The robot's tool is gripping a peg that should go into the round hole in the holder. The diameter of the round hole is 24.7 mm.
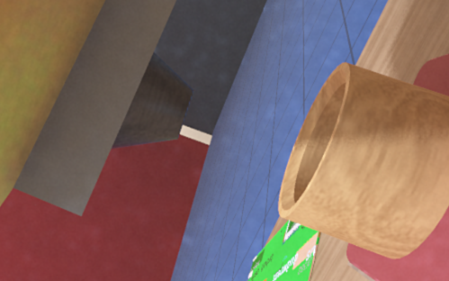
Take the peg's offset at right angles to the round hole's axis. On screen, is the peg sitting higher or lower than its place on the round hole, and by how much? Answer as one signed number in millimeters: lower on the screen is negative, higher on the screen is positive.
-3.3 mm
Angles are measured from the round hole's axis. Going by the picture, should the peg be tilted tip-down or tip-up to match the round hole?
tip-down
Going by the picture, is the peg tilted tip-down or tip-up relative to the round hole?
tip-up
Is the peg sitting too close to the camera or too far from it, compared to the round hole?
Too close
